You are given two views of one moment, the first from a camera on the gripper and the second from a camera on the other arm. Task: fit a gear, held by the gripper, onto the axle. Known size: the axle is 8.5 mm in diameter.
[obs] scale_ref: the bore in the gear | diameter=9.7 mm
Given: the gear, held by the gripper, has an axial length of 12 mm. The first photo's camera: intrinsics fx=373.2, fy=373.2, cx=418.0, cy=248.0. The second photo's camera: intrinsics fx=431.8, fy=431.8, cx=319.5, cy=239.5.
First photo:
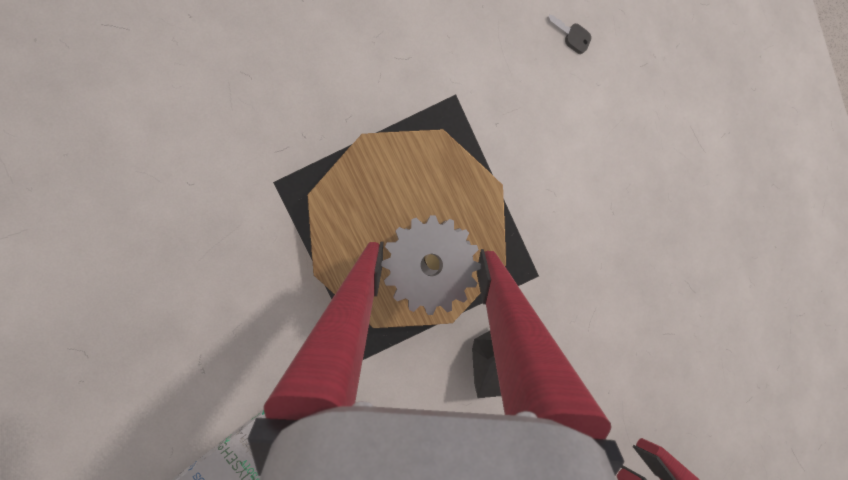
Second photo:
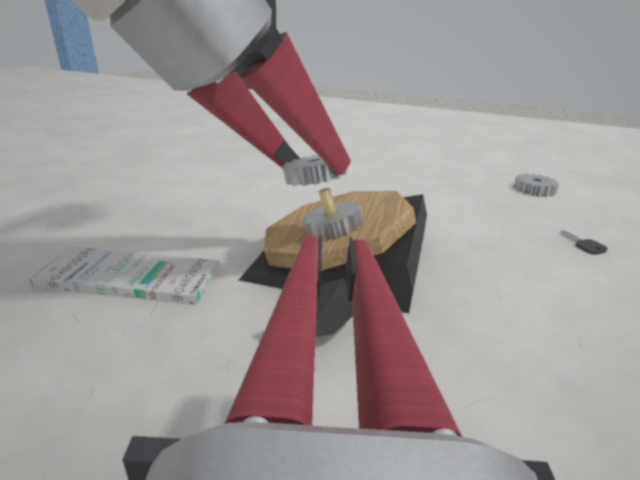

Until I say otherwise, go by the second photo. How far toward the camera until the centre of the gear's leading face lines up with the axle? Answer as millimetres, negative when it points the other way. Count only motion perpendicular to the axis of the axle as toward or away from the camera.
+2.1
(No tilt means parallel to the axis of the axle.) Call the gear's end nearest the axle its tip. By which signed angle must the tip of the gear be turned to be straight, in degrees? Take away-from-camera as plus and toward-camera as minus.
+2°
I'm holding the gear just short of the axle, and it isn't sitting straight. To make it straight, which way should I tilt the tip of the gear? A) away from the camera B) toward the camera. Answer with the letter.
A
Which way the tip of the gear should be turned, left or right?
It should be turned to the right.
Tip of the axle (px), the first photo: [435, 261]
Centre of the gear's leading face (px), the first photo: [429, 264]
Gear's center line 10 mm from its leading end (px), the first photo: [431, 264]
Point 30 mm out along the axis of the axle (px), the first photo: [439, 268]
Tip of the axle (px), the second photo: [324, 189]
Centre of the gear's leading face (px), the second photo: [316, 177]
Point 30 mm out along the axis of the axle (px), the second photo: [312, 147]
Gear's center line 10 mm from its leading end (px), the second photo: [314, 162]
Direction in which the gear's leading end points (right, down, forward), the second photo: [0.17, 0.92, 0.35]
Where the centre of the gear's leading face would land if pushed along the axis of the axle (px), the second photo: [320, 190]
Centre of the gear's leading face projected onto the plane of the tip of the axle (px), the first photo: [428, 262]
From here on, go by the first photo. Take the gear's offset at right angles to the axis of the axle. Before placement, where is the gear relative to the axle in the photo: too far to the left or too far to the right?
It's too far to the left.
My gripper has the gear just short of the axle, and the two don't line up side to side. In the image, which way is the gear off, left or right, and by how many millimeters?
Left, 3.3 mm
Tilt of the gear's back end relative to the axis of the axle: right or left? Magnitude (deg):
Right, 3°
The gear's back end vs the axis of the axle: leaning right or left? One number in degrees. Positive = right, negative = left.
+3
